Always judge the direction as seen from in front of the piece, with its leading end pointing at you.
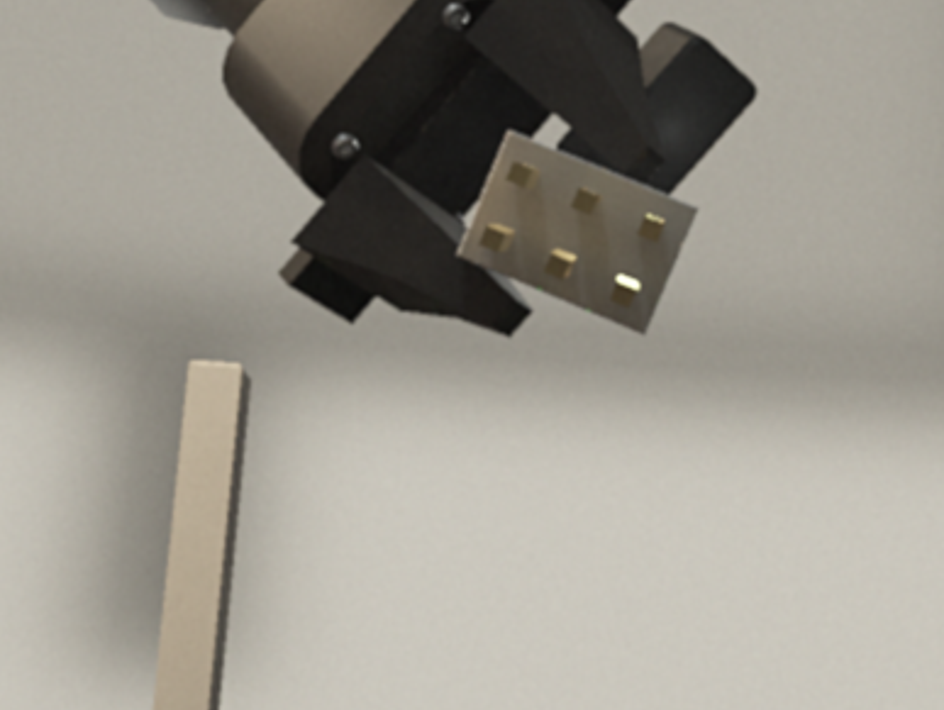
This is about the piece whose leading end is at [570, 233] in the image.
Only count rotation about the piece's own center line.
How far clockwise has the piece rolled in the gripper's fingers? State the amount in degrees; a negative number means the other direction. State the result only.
-18

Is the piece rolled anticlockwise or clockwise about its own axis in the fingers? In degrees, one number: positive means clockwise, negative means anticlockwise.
-18
